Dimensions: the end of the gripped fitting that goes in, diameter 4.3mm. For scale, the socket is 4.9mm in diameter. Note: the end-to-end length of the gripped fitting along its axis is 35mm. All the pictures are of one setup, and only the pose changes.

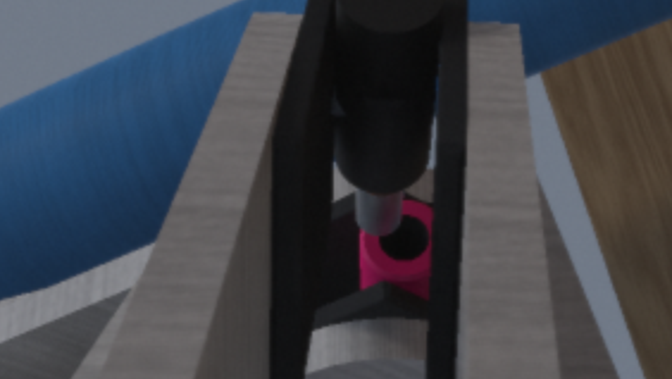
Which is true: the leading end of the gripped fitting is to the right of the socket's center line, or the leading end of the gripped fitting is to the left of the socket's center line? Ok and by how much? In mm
2 mm left
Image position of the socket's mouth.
[404, 237]
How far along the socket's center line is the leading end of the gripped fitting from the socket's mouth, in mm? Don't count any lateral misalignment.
5 mm

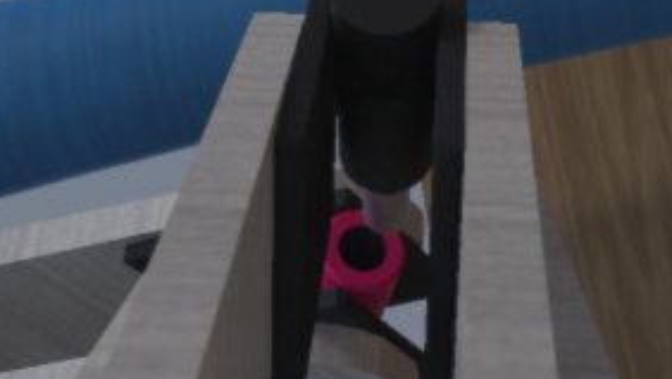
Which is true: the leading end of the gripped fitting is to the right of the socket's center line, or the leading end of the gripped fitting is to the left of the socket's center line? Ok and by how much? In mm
1 mm right
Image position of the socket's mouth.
[362, 248]
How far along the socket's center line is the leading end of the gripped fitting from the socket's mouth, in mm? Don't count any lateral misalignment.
8 mm

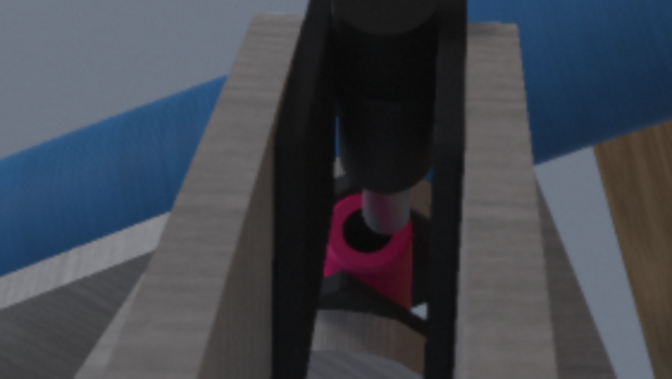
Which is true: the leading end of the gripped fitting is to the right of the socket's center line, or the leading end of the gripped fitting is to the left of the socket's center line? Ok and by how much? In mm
2 mm right
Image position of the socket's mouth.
[367, 230]
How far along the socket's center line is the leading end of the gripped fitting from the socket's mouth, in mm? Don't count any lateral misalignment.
2 mm

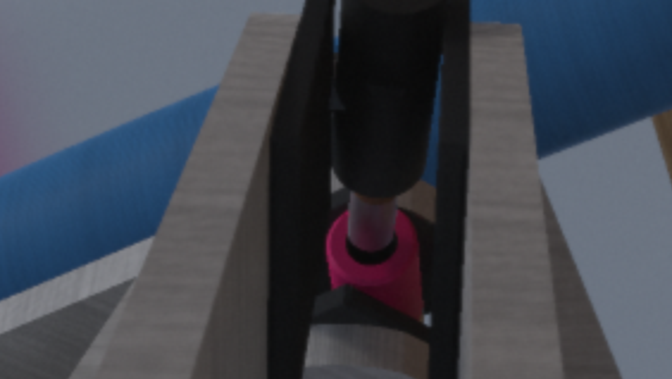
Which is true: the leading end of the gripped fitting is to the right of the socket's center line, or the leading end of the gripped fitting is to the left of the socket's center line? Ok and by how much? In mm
0 mm
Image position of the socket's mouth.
[371, 241]
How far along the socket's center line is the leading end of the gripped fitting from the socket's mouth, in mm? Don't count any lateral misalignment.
1 mm

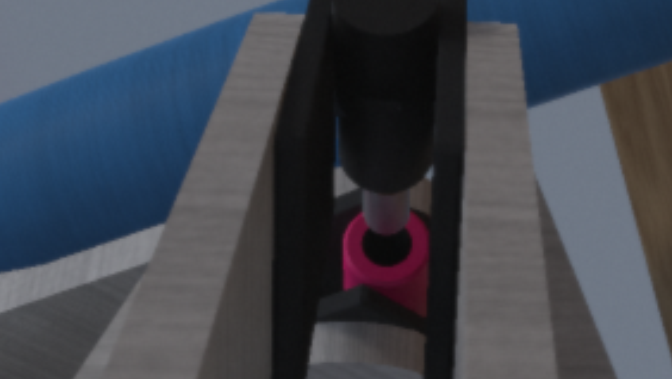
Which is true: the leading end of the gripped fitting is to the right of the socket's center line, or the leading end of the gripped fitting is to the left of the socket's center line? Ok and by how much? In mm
0 mm
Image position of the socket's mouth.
[386, 243]
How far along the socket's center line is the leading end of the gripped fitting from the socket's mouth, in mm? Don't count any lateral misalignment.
6 mm

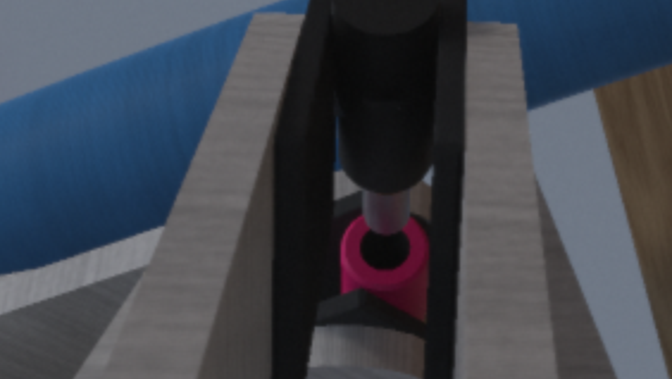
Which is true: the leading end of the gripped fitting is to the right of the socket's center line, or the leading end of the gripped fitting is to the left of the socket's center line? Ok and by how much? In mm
0 mm
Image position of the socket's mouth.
[385, 247]
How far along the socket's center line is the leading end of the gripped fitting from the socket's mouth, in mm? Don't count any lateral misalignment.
6 mm

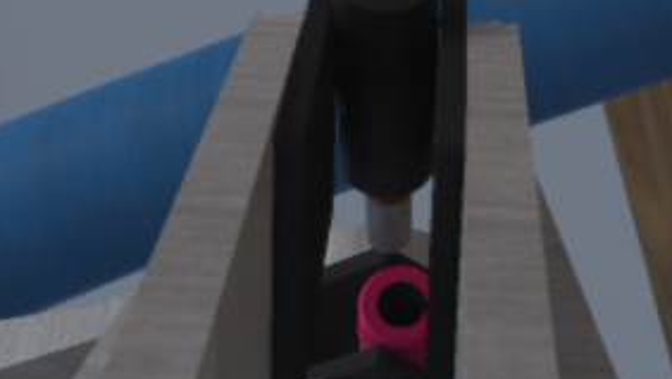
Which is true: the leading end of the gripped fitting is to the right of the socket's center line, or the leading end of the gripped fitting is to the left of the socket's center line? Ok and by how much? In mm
1 mm left
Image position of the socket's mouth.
[401, 304]
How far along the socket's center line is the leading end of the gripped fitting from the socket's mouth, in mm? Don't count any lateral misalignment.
13 mm

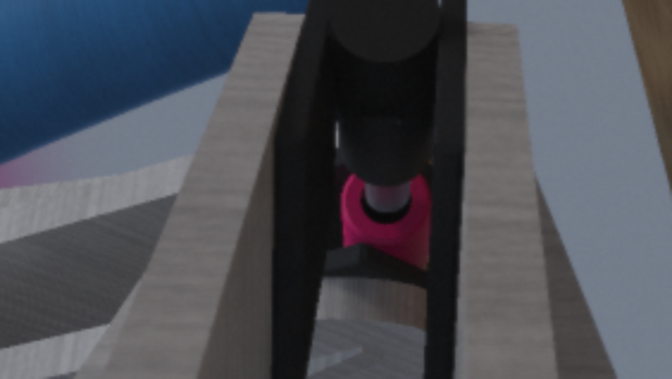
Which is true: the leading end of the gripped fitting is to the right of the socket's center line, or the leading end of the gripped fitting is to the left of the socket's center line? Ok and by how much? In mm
0 mm
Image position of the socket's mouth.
[386, 199]
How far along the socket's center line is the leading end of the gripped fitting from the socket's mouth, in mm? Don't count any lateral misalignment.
1 mm
